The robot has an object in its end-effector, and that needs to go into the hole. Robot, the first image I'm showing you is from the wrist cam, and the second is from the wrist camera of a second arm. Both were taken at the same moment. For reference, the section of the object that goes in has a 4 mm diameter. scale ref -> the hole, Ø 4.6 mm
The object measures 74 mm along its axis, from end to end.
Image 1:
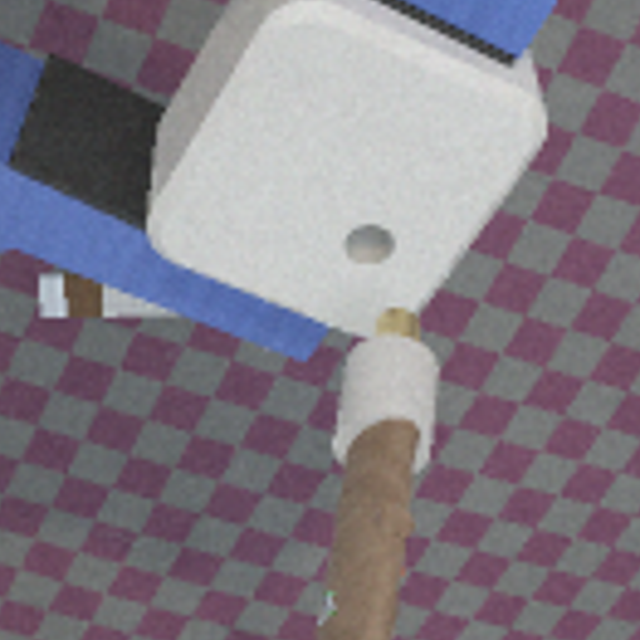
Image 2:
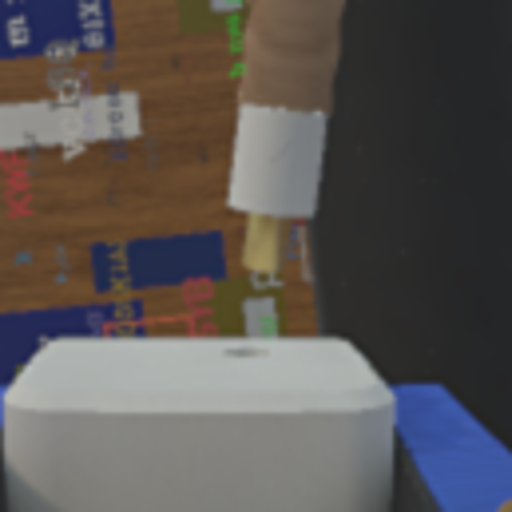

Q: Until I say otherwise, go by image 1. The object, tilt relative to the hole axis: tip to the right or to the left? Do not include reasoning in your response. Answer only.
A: Right
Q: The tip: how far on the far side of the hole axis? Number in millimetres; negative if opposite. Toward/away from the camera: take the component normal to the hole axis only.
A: +3
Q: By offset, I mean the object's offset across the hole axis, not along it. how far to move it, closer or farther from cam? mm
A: closer, 3 mm
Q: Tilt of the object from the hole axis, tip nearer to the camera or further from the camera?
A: Nearer
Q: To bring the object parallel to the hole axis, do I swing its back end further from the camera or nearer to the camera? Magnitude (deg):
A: Nearer, 2.8°
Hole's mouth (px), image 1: [369, 245]
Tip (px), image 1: [398, 323]
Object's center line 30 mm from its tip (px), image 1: [359, 599]
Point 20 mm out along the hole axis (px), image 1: [380, 397]
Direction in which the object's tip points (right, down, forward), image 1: [0.20, -0.51, 0.84]
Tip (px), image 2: [263, 267]
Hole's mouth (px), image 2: [247, 352]
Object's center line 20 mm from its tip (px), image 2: [291, 51]
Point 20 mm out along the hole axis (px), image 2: [247, 129]
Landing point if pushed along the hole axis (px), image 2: [263, 345]
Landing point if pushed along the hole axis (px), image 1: [393, 271]
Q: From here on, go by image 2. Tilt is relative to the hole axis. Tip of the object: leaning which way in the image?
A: Left
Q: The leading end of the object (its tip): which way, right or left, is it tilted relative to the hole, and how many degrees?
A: Left, 7.2°
